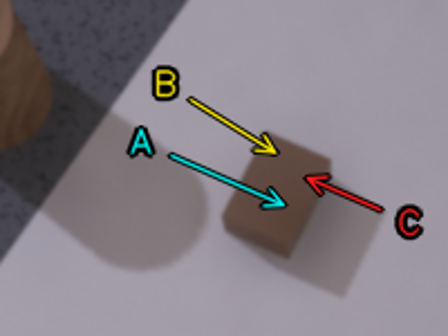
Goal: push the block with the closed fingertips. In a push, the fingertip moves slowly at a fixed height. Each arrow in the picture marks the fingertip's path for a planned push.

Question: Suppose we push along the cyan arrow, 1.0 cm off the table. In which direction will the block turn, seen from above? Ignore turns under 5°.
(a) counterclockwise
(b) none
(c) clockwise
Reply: a
